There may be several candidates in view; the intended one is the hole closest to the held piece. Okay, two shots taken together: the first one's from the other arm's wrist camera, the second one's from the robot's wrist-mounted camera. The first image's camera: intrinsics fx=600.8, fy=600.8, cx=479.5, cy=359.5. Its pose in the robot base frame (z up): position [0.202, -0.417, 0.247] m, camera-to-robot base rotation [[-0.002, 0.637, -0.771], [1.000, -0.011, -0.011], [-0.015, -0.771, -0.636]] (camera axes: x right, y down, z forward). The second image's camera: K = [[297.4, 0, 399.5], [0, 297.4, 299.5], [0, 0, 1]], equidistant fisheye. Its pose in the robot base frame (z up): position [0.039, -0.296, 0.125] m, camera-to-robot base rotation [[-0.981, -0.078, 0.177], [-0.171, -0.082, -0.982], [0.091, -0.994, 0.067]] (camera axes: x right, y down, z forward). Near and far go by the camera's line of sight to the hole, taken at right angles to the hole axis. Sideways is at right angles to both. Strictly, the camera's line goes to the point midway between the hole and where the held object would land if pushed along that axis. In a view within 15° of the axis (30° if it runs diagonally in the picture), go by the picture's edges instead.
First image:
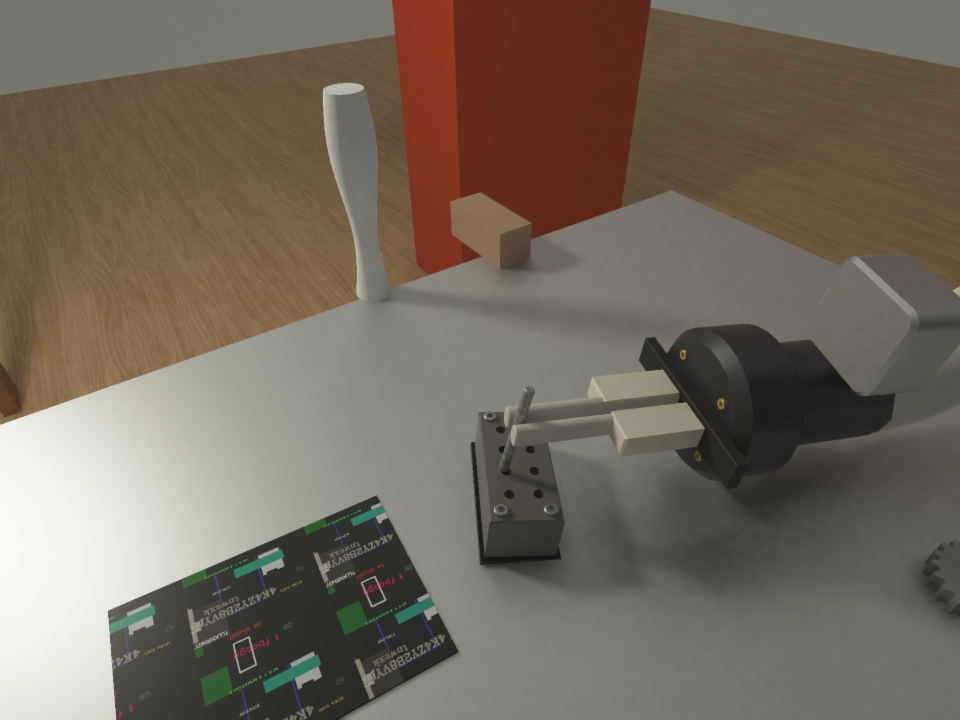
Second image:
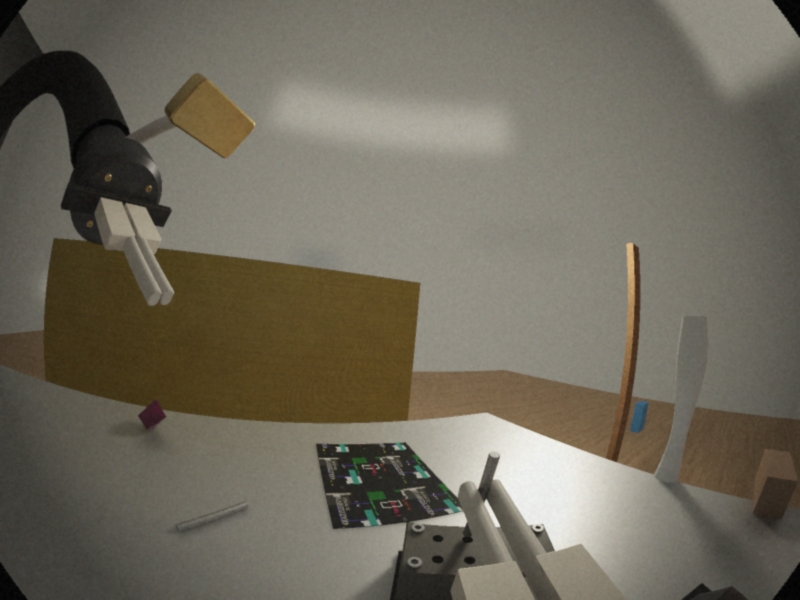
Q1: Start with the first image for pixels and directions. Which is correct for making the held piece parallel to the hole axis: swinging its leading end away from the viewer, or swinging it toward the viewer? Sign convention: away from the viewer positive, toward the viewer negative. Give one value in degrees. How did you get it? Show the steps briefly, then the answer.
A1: If it were straight, the held piece would be seen about 41° from end-on
It's seen about 44° from end-on
Its back end leans 44 - 41 = 3° away from the viewer, so its leading end points toward the viewer
=> 3
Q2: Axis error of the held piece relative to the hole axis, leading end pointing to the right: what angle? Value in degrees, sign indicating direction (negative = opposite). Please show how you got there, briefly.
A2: Leading end at [503, 468]
30 mm back along its center line: [518, 422]
If it were straight, that would be at [510, 422]
The difference has a component of 8.4 px to the right
At about 2.31 px/mm, that's 8.4 / 2.31 = 3.6 mm
Its back end leans asin(3.6 / 30) = 7° that way, so its leading end points to the left
=> -7
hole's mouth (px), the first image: [506, 471]
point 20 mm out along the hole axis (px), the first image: [510, 441]
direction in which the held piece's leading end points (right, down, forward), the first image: [-0.20, 0.78, 0.60]
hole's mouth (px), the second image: [467, 539]
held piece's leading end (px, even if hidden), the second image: [467, 533]
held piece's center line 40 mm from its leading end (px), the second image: [489, 472]
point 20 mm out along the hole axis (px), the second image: [476, 509]
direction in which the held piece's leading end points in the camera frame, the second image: [-0.09, 0.98, 0.15]
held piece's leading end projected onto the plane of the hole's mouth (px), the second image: [466, 537]
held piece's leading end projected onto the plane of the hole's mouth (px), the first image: [503, 471]
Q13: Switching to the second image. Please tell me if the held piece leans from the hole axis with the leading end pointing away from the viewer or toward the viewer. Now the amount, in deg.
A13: away, 7°
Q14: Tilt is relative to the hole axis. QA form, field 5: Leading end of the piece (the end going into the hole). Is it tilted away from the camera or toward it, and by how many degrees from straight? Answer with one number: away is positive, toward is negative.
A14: 7°
